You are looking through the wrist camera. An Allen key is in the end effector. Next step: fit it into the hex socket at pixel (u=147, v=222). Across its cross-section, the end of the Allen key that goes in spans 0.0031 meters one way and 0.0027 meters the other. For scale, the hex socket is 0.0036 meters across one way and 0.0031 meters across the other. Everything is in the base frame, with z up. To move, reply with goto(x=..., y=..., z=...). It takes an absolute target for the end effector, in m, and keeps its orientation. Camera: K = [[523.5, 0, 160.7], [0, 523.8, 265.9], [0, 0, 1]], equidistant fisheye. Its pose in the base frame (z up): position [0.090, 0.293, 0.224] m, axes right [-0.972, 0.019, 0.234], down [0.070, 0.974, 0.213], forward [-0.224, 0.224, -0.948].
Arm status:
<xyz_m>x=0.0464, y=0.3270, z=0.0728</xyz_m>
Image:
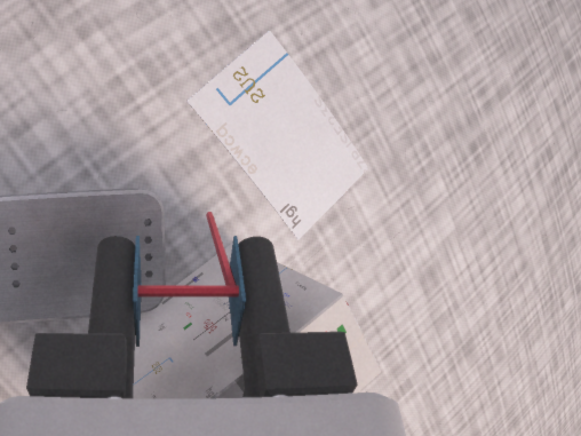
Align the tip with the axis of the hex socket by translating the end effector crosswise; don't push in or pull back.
goto(x=0.0698, y=0.3306, z=0.0728)

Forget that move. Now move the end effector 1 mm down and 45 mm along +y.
goto(x=0.0464, y=0.3720, z=0.0718)
